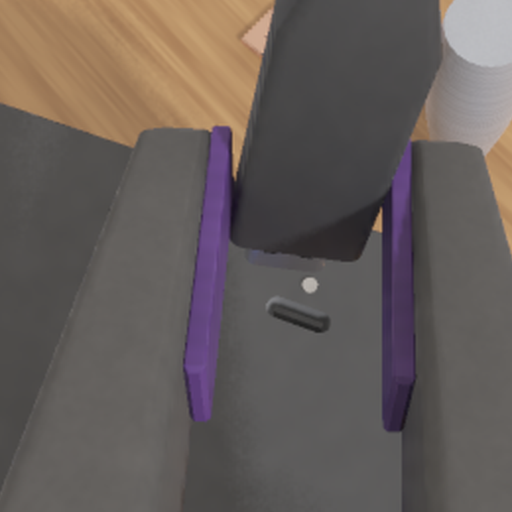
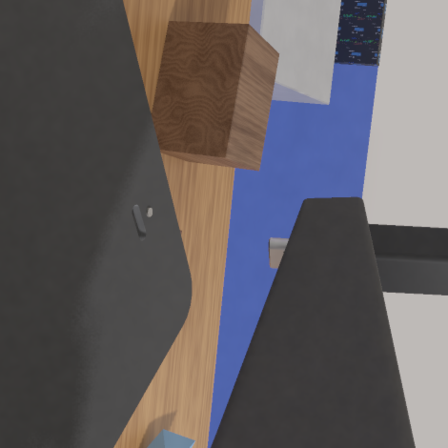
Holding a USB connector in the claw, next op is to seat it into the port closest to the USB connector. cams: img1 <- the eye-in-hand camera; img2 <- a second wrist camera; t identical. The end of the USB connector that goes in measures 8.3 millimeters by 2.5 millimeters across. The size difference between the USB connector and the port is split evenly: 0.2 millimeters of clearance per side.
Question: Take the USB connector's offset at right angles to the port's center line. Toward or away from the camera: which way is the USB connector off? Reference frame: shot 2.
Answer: Toward the camera

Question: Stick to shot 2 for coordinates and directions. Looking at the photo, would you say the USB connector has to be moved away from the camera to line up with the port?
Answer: Yes

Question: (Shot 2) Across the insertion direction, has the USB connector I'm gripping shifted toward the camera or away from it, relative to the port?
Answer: It has shifted toward the camera.

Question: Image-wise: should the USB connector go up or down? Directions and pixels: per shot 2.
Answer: Up

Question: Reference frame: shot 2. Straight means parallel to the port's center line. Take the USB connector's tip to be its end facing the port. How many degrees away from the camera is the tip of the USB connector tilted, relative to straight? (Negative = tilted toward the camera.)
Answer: -11°

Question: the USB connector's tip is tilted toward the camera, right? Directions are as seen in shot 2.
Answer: yes

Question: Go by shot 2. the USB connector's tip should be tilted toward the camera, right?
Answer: no
